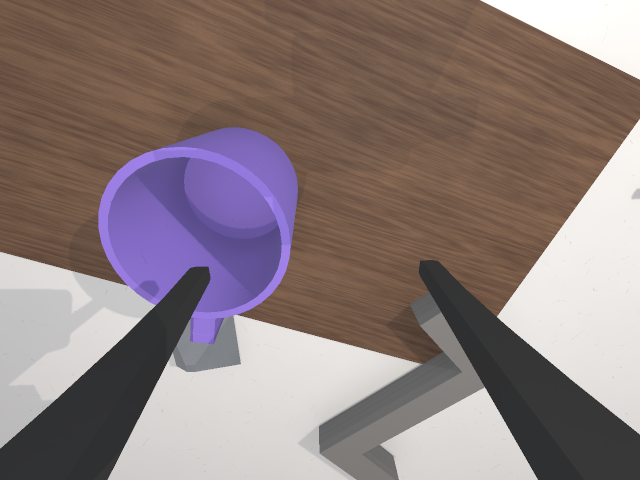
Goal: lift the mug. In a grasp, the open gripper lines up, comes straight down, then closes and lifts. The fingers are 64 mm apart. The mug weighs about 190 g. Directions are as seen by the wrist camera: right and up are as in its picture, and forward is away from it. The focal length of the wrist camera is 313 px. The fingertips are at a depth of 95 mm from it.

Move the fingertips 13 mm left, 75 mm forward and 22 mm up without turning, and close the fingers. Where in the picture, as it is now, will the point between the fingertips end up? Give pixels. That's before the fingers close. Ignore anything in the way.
(293, 216)

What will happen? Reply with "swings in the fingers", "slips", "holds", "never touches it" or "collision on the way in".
holds

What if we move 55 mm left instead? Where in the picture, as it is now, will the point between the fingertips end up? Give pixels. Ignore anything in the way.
(135, 269)

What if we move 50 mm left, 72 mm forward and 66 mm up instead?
(224, 133)

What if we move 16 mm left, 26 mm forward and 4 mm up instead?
(275, 252)

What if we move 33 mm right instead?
(423, 269)
